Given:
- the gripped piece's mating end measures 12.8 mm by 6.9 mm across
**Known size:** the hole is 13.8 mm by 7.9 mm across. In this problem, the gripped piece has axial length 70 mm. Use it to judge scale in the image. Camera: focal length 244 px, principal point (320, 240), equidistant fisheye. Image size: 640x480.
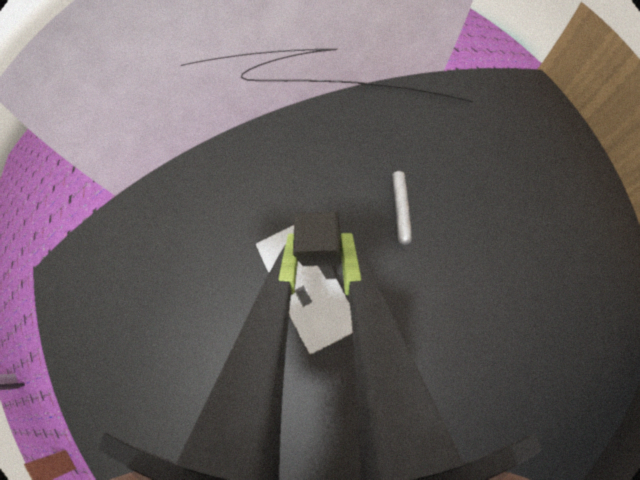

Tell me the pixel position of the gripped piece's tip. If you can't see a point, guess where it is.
(331, 270)

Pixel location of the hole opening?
(303, 296)

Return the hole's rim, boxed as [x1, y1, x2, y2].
[293, 285, 312, 307]

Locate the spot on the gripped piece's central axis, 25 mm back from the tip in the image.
(327, 260)

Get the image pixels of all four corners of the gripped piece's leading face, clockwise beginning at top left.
(326, 261), (335, 261), (335, 278), (327, 278)

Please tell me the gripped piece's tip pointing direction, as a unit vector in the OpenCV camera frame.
[0.13, 0.33, 0.93]

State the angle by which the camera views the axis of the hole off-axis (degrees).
5

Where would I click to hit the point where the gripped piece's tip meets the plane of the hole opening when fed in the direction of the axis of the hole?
(330, 272)

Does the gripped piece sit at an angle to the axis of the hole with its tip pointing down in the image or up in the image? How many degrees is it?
3° down

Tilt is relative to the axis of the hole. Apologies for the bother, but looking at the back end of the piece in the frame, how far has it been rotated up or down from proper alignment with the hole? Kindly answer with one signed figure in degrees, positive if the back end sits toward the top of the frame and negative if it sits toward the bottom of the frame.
+3°

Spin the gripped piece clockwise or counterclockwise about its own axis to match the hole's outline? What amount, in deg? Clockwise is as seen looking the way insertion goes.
27° counterclockwise

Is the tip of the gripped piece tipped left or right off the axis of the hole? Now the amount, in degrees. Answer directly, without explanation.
8° right

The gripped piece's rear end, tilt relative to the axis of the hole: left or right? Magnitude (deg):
8° left

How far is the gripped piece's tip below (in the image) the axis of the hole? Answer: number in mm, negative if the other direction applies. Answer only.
-17

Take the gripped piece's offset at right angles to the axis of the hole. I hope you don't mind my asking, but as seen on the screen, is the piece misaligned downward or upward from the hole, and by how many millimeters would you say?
Upward, 17 mm
